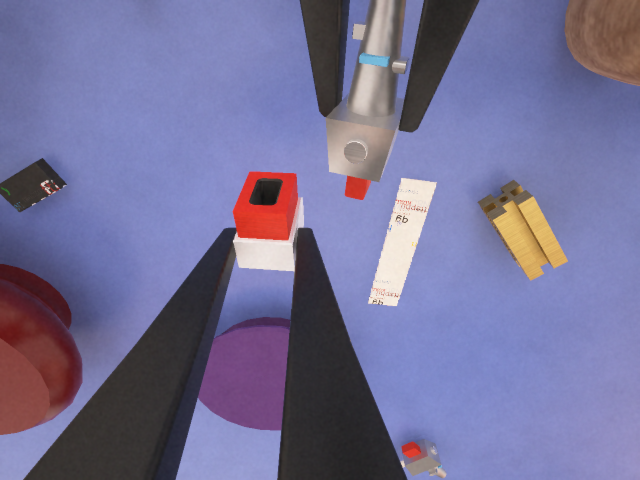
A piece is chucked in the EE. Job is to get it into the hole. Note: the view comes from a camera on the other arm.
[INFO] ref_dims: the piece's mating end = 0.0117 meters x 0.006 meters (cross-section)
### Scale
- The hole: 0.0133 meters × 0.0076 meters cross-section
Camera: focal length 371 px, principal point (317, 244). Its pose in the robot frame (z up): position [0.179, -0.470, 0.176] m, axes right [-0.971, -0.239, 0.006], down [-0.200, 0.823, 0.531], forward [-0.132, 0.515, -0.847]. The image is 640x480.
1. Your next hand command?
Tilt the piece's tail end 5° left and 6° to the near side, pivoting on its tip. Turn it 12° counterclockwise, as seen from its tail end. Move the piece 28.9 mm left and 3.6 mm to the far side. Then push it straight in.

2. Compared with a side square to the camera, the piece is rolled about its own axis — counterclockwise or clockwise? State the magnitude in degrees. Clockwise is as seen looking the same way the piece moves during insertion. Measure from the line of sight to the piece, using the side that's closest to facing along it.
clockwise, 8°

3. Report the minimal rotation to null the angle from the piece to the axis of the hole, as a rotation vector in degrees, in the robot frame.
[-6, -1, 5]

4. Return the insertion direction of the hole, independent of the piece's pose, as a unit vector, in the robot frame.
[-0.25, 0.95, -0.20]

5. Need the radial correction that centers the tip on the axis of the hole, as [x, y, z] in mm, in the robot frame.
[28.1, 6.8, -2.9]

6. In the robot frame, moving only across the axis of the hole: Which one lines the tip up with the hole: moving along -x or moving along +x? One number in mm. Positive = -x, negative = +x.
-28.1

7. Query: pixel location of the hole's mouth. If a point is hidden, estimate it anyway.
(266, 191)

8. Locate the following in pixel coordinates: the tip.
(357, 189)

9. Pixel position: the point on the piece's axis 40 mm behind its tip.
(380, 46)

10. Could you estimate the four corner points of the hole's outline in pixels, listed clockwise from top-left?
(259, 178), (281, 180), (274, 204), (249, 203)

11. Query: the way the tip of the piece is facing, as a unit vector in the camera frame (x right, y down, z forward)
[-0.07, 0.79, 0.61]

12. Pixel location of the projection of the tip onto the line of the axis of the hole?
(265, 185)

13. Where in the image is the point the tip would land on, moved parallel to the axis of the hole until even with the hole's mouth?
(357, 195)
